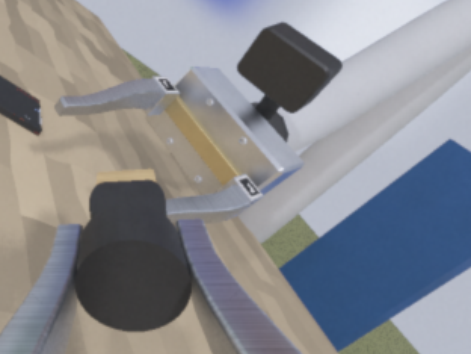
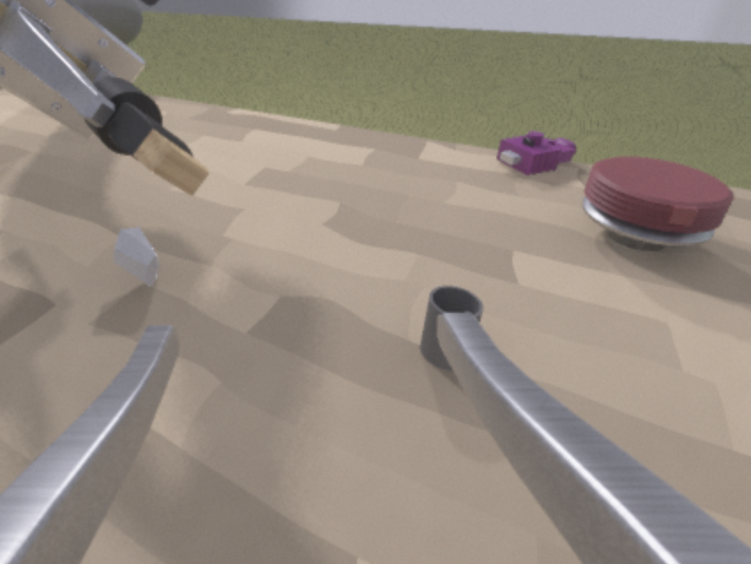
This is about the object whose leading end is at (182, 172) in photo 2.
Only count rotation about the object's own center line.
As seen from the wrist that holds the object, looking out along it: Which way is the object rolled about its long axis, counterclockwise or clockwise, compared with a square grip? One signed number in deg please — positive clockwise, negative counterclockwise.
0
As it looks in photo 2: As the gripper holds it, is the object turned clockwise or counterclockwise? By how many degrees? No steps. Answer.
0°
